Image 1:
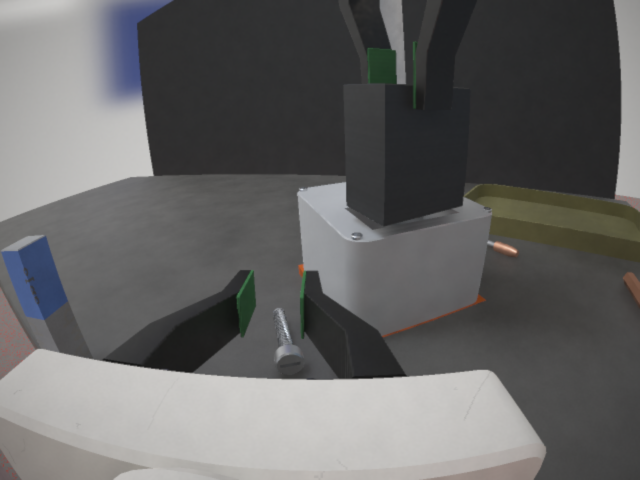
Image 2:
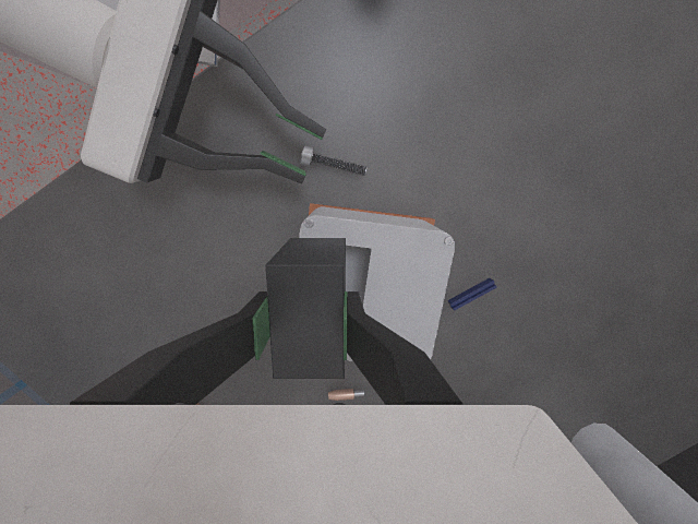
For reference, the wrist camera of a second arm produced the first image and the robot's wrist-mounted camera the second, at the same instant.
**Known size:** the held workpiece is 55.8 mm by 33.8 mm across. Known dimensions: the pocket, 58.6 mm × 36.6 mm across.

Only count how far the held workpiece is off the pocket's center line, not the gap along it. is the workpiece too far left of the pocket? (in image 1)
no
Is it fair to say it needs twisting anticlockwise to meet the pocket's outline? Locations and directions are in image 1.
No
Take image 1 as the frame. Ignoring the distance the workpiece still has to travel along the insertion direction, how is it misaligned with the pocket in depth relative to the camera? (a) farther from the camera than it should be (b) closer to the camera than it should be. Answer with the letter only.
b
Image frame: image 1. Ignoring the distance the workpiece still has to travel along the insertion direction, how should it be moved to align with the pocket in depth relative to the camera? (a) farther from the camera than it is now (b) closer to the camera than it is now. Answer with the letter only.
a
